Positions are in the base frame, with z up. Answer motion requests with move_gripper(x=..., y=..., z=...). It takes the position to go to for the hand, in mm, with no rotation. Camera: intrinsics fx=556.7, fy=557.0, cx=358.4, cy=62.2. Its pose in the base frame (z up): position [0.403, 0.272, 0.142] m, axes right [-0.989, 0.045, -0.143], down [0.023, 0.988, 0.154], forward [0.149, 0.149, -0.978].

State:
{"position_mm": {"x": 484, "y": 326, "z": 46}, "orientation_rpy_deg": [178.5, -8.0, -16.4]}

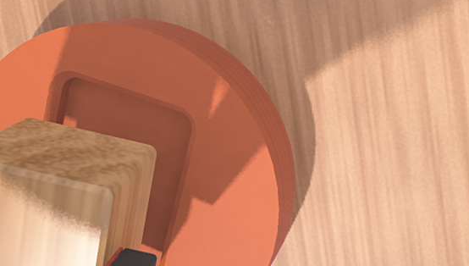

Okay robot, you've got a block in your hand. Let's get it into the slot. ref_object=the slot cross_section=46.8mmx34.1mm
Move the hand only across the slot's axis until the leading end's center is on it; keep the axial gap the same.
move_gripper(x=483, y=322, z=46)
